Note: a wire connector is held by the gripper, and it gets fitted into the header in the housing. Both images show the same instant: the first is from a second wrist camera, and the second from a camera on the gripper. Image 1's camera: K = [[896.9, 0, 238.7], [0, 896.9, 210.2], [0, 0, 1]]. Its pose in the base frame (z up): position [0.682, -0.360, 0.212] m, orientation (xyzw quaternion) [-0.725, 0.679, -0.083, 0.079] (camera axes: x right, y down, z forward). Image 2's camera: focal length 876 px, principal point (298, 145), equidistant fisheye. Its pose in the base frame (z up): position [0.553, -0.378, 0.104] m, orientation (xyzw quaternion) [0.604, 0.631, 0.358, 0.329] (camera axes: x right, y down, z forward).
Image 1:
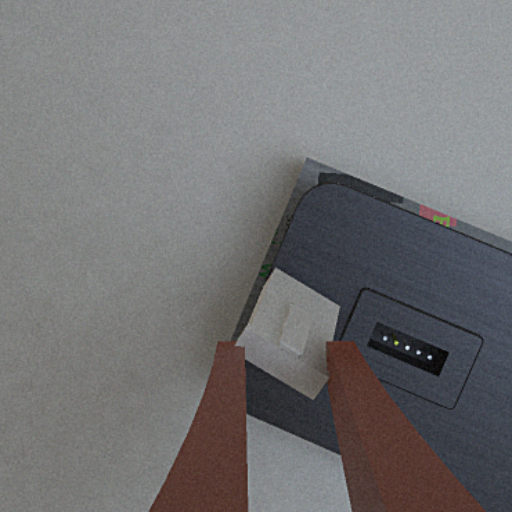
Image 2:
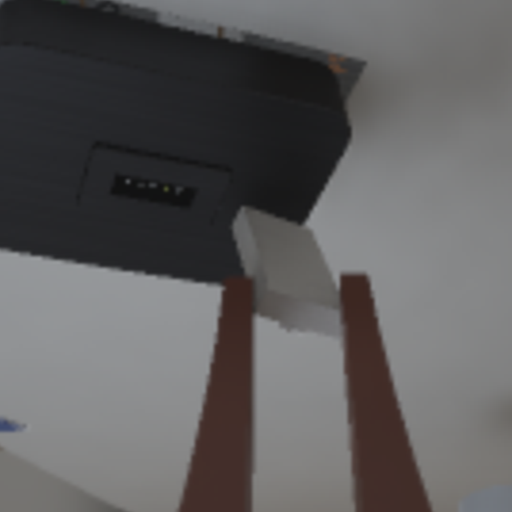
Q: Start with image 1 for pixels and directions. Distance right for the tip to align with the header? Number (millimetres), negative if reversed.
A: 22.0

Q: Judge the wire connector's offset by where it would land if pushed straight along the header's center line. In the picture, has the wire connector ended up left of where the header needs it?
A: Yes

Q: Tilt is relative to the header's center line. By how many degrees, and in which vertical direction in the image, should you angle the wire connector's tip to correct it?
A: 16° down

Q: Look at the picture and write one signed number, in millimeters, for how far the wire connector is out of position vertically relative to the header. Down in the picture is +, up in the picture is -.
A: -11.2 mm

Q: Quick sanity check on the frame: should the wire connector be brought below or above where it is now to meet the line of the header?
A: Below

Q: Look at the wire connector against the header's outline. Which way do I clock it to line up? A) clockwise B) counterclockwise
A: B

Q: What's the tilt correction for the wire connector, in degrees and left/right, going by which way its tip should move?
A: 6° left

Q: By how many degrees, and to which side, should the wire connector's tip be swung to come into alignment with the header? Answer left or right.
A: 6 degrees, left

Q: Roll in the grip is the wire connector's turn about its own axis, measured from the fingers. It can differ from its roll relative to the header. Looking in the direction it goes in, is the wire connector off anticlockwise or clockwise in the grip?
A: clockwise

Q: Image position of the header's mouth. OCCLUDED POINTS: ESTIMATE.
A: (407, 349)

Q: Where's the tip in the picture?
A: (301, 295)

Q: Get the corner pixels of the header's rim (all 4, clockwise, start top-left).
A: (377, 321), (449, 352), (438, 377), (366, 346)

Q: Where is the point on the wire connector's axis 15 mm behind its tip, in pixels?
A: (291, 327)

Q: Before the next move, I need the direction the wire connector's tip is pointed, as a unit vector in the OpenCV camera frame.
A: [0.19, -0.32, 0.93]

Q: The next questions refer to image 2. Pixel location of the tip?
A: (271, 226)

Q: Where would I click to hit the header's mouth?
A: (153, 191)

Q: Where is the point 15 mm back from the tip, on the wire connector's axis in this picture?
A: (286, 268)

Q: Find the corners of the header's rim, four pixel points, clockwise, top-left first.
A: (115, 173), (198, 189), (189, 208), (109, 194)

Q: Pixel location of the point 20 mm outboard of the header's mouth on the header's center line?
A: (155, 273)

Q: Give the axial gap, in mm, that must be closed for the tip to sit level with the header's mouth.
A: 1.9 mm

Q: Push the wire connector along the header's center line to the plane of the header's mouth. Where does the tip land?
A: (270, 219)

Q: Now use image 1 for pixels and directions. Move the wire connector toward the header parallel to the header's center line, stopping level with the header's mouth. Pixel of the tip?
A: (302, 294)

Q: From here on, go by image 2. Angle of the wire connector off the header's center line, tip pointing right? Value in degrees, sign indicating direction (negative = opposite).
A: -5

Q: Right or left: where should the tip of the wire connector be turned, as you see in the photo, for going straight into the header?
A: right
